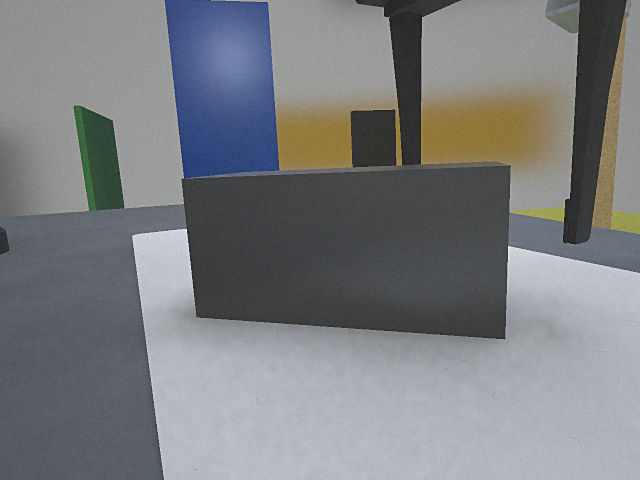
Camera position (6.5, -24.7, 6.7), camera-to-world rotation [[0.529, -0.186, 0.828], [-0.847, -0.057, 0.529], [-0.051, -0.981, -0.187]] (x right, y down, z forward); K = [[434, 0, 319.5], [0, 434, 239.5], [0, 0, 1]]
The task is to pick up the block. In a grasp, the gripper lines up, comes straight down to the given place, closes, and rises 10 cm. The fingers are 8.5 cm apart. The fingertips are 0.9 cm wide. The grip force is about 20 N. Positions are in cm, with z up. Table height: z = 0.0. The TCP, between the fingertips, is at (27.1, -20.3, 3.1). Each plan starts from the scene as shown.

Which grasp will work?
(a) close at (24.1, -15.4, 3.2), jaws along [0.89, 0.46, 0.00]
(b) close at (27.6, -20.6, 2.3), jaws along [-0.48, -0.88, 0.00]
(a)

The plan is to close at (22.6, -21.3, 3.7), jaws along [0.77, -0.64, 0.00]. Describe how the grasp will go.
It slips out as the fingers close.

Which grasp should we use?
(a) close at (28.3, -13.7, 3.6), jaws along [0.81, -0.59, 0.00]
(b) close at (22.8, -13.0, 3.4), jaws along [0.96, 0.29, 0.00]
(b)

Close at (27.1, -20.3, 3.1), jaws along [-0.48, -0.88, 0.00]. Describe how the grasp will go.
It slips out as the fingers close.

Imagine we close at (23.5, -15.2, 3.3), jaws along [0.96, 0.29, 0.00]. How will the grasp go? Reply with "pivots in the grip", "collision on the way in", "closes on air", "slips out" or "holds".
holds

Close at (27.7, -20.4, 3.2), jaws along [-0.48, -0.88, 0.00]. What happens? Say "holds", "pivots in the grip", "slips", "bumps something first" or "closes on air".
slips

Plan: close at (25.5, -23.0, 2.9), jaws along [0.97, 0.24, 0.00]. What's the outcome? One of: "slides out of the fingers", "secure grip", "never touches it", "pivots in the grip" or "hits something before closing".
never touches it

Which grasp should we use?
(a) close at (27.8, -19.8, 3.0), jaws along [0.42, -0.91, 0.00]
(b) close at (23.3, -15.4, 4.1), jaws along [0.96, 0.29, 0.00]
(b)

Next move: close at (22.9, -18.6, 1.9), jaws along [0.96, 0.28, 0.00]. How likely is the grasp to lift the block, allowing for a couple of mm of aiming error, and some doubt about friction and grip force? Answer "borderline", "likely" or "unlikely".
borderline
